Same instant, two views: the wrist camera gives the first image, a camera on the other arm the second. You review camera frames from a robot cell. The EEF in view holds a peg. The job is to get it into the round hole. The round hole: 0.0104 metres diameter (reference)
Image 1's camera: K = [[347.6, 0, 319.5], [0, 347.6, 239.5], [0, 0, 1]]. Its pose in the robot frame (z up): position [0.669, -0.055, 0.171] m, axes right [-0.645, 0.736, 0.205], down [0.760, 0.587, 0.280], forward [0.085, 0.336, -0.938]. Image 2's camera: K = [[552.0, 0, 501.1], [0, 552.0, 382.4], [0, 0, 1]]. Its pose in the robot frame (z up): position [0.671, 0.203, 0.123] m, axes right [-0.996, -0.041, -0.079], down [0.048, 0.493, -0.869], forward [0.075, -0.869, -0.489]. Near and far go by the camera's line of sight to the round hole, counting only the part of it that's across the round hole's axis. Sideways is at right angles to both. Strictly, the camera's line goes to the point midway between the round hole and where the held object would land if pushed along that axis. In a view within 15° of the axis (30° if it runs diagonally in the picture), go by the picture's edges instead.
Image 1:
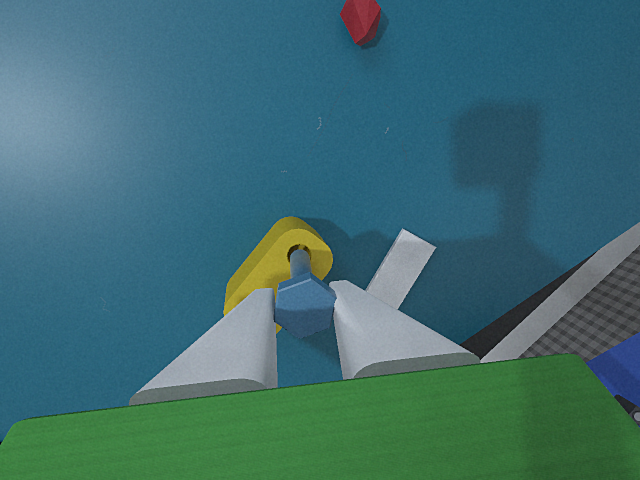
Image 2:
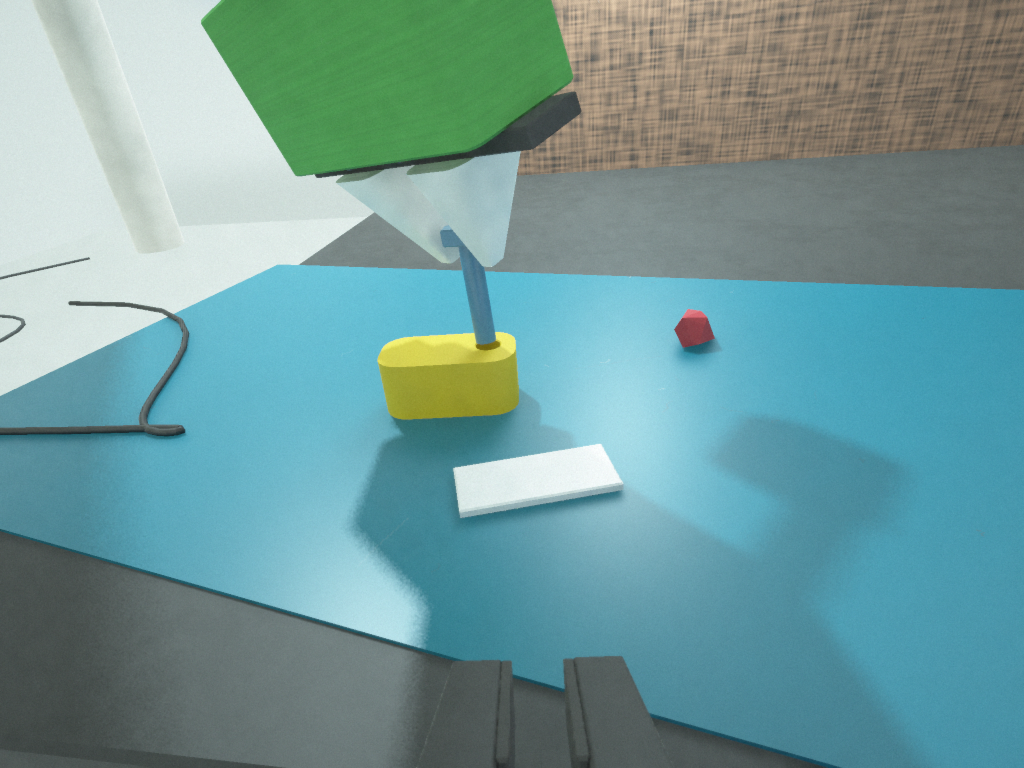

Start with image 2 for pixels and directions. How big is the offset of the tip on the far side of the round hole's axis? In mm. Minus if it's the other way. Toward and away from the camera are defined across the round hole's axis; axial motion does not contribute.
-0.3
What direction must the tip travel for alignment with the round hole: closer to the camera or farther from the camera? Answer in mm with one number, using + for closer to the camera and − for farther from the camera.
-0.3
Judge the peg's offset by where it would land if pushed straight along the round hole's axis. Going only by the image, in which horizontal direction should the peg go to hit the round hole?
Rightward
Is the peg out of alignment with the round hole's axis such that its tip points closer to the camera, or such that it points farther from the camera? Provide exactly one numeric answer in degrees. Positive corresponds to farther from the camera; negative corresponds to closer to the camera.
-5
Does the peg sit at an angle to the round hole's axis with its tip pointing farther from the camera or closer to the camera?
Closer
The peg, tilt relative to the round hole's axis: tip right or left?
Right
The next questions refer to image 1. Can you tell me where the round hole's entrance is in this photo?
(299, 255)
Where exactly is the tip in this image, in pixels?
(299, 258)
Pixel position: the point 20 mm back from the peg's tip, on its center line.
(301, 276)
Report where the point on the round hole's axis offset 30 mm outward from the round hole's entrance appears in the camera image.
(311, 281)
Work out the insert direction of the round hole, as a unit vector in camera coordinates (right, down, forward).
[-0.21, -0.28, 0.94]
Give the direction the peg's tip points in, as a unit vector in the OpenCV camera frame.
[-0.09, -0.29, 0.95]
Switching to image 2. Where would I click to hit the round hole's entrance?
(488, 344)
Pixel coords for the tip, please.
(486, 340)
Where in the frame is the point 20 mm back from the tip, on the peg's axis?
(477, 293)
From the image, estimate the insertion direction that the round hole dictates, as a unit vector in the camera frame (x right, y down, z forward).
[0.08, 0.87, 0.49]
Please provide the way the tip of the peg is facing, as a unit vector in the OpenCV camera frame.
[0.16, 0.90, 0.41]
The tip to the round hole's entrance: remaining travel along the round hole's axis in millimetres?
2.0 mm
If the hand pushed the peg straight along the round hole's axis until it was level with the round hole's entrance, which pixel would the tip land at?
(486, 344)
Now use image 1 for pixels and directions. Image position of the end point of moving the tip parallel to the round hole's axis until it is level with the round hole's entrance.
(299, 257)
